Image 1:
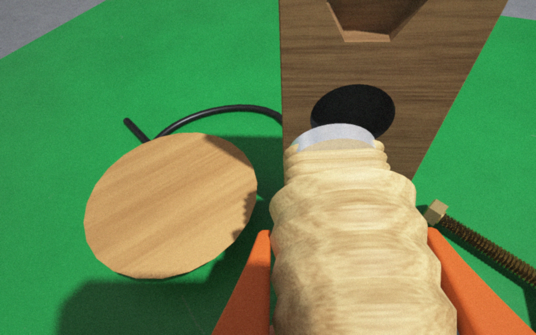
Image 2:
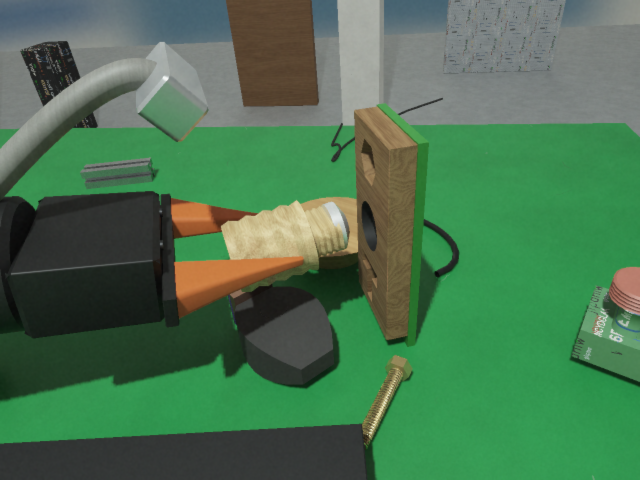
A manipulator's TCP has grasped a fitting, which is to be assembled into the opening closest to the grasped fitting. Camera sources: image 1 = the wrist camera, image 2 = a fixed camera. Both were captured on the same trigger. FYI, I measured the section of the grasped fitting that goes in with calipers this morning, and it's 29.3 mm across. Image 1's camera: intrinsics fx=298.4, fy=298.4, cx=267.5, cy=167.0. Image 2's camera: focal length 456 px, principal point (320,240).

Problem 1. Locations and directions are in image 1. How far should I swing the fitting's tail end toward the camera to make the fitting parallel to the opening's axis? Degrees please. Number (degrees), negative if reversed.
6

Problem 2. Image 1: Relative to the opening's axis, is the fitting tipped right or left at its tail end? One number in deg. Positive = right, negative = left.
5

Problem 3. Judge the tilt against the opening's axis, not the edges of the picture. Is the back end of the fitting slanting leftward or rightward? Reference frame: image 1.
It slants rightward.
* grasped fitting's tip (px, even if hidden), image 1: (329,143)
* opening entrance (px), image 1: (351,118)
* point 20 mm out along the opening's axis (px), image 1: (356,160)
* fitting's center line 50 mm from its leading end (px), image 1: (355,299)
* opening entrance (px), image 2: (368,226)
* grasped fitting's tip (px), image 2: (344,223)
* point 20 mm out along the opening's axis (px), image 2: (335,232)
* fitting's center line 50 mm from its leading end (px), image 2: (264,248)
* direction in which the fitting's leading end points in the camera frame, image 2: [0.94, -0.30, 0.17]
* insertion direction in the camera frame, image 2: [0.97, -0.18, 0.14]
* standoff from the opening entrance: 12.2 mm
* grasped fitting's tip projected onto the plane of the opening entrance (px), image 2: (364,219)
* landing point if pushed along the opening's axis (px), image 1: (327,119)

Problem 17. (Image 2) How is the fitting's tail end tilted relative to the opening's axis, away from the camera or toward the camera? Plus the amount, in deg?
toward, 2°
